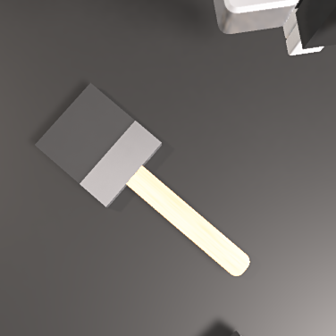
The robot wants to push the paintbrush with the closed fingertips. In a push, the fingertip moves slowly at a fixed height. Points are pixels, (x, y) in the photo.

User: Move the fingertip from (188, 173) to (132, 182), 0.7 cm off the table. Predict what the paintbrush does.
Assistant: It slides, and turns clockwise by about 20° (seen from above).
